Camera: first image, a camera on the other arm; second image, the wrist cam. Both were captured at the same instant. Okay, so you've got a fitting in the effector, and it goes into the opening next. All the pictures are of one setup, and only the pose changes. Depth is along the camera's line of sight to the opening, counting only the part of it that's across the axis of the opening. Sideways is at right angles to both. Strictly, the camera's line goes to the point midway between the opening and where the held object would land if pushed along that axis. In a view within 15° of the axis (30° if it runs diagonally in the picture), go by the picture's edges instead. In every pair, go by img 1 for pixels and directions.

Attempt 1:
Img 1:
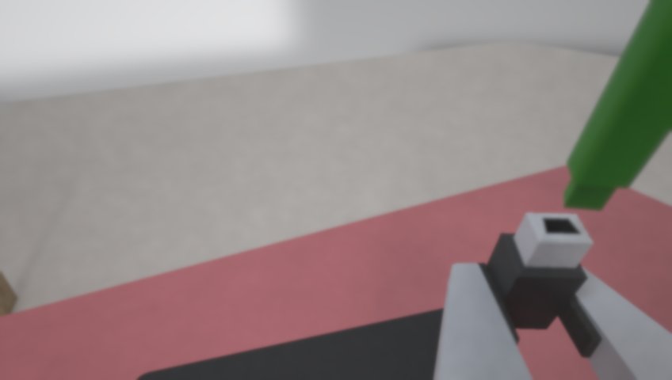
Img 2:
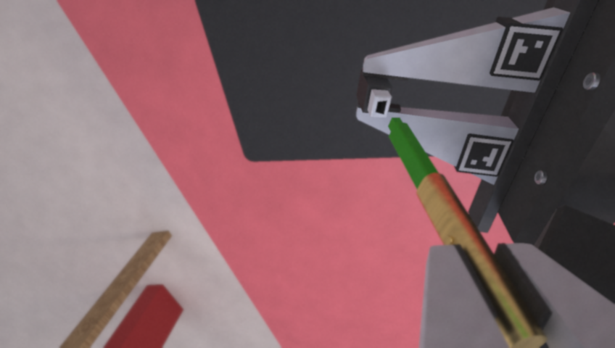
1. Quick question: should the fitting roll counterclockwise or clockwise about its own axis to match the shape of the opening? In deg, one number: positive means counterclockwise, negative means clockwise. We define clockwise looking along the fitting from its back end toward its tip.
9.1
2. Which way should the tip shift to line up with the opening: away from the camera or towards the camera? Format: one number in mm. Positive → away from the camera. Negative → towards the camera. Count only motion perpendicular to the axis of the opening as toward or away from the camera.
3
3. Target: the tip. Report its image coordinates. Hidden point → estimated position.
(579, 202)
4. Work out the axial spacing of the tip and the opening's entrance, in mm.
8 mm

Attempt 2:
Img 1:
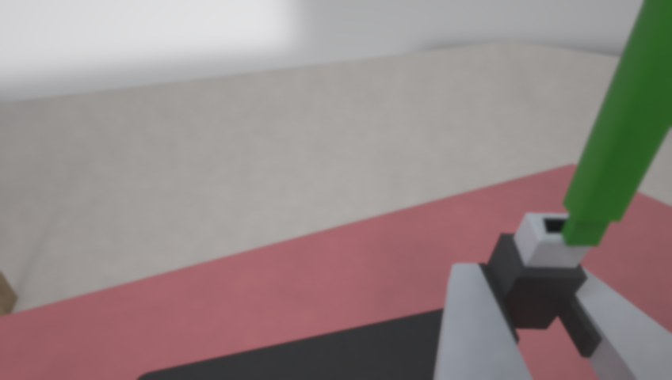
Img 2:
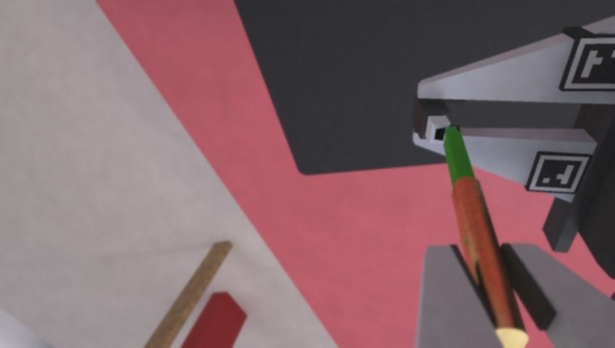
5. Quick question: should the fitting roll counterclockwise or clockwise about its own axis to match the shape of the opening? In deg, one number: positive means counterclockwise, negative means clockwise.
1.0
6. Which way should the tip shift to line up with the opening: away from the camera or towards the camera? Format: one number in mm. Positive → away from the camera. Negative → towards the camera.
2
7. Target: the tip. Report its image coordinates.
(576, 240)
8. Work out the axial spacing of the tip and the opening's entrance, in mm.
0 mm

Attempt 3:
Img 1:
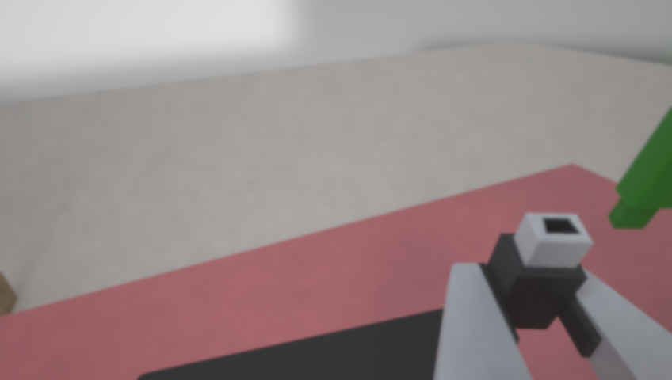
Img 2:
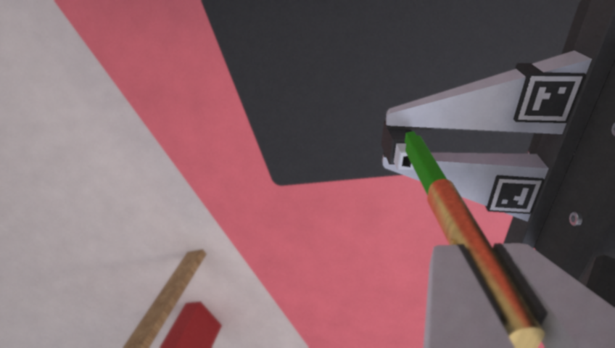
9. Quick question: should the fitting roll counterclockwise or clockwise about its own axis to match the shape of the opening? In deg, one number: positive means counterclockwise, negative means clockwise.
-0.9
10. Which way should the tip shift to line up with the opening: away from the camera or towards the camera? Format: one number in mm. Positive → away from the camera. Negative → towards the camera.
-7
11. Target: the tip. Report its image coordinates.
(622, 222)
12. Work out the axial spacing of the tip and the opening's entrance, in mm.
0 mm

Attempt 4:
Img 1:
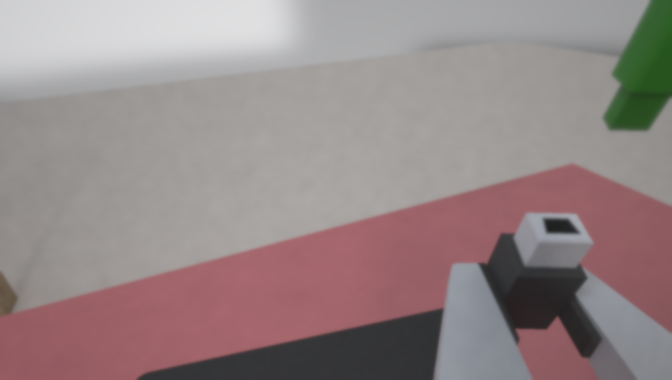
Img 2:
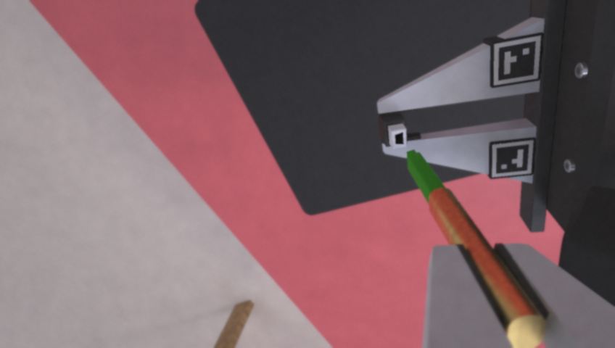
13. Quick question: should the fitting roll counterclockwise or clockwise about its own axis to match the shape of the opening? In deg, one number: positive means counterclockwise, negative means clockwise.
0.0
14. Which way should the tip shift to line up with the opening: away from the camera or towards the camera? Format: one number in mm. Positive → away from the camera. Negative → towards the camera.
0
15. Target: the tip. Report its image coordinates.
(622, 124)
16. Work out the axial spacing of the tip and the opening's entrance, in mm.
18 mm

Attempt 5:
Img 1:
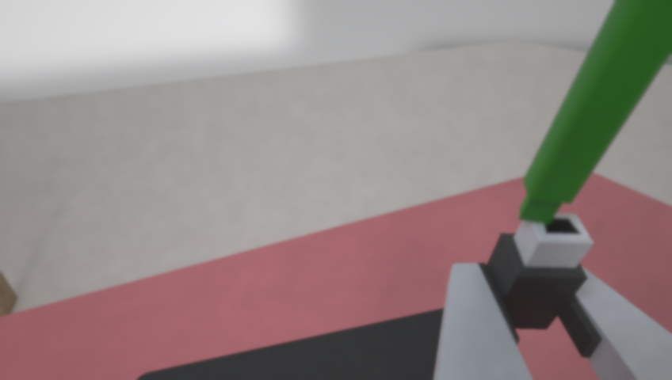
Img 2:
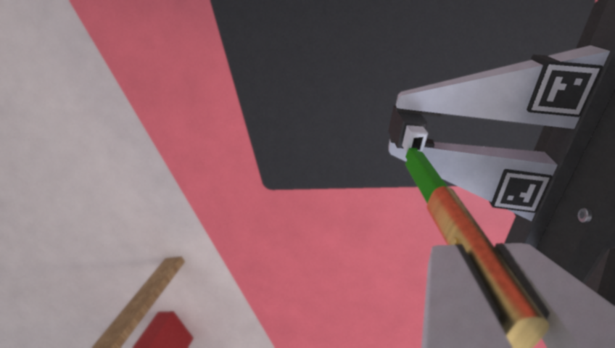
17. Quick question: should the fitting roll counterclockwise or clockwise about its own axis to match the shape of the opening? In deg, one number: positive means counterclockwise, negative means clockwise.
9.2
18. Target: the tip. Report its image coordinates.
(531, 216)
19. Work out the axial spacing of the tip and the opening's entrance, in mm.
0 mm
